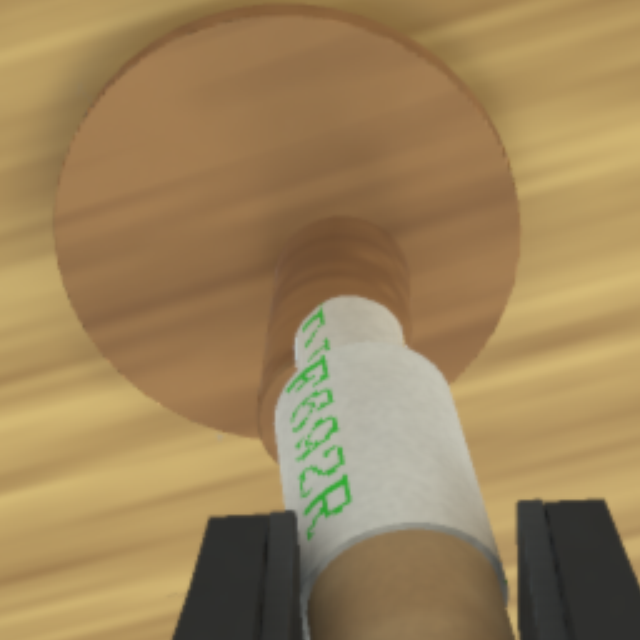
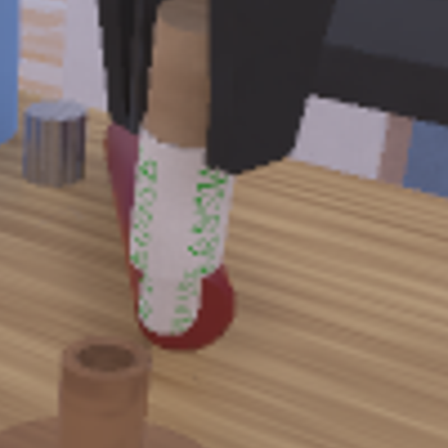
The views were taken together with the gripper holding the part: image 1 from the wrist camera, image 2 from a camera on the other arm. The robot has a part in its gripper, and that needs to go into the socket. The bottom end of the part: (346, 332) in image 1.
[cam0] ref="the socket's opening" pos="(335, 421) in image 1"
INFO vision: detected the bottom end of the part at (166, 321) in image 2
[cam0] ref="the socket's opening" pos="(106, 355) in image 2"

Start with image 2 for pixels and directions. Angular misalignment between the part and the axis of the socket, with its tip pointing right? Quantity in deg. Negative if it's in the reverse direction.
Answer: -1
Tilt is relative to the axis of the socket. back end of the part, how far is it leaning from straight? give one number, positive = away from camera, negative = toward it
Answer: -9°
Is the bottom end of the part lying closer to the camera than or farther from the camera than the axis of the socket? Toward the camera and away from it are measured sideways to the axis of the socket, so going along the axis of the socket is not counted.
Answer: farther
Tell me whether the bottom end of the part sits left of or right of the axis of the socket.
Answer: right
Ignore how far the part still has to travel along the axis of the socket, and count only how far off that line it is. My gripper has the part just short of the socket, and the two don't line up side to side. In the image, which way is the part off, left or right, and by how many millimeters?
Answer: Right, 9.2 mm
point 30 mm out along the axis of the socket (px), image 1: (325, 630)
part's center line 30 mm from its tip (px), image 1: (394, 562)
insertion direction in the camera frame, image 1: [0.02, -0.42, 0.91]
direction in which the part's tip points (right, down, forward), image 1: [-0.11, -0.49, 0.87]
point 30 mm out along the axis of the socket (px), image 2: (119, 176)
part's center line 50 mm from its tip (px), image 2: (204, 21)
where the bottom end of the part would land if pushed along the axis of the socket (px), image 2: (164, 340)
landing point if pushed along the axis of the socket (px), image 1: (347, 313)
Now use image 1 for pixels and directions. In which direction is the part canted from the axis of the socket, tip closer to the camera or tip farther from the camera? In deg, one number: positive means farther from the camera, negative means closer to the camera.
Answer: -4
